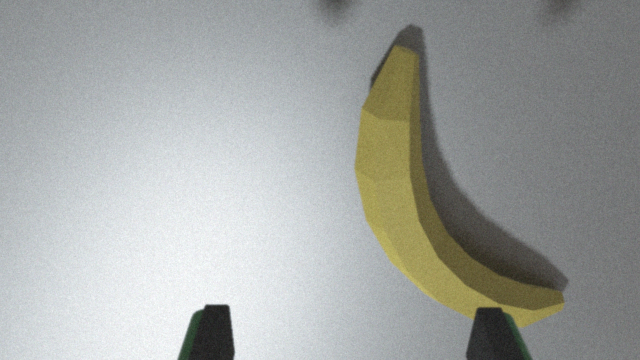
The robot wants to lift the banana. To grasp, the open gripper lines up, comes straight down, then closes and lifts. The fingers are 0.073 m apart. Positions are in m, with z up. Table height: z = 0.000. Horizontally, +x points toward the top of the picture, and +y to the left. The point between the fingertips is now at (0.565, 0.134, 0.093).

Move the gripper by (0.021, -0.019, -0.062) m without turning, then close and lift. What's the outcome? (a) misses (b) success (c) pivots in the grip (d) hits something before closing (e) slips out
a

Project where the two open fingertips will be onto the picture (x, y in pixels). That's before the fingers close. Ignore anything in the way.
(302, 172) and (484, 174)
